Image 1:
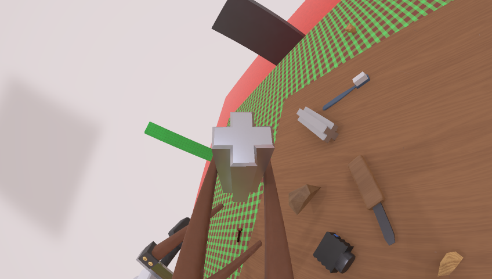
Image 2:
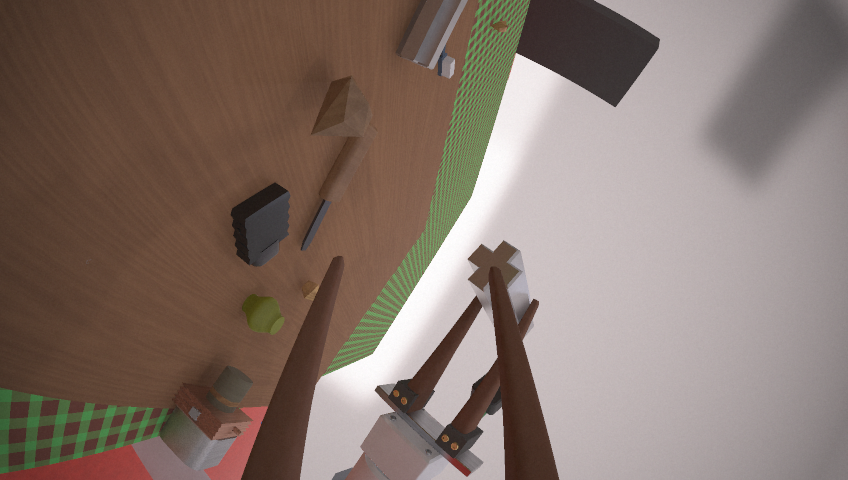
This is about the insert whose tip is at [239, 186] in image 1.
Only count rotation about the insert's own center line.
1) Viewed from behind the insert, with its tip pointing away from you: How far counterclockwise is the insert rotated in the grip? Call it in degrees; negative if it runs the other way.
5
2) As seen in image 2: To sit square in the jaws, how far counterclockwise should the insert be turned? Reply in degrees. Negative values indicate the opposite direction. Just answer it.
5
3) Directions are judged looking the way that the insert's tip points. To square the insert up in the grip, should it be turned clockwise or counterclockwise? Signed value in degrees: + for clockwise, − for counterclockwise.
5
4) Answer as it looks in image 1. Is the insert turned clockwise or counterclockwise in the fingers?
Counterclockwise
